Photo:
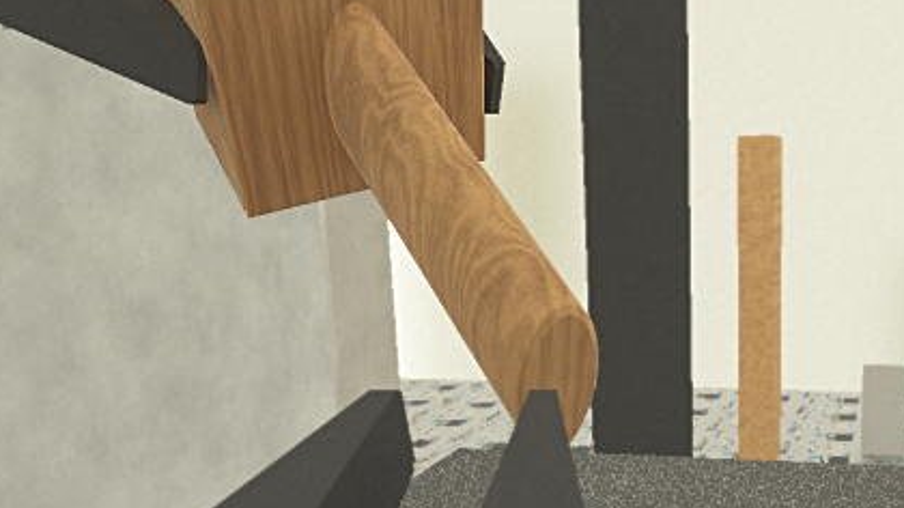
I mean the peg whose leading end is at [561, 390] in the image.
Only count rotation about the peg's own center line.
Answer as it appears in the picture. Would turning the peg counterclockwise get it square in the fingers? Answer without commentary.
No

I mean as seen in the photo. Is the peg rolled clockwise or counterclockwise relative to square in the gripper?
Counterclockwise

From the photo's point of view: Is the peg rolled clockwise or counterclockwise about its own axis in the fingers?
Counterclockwise
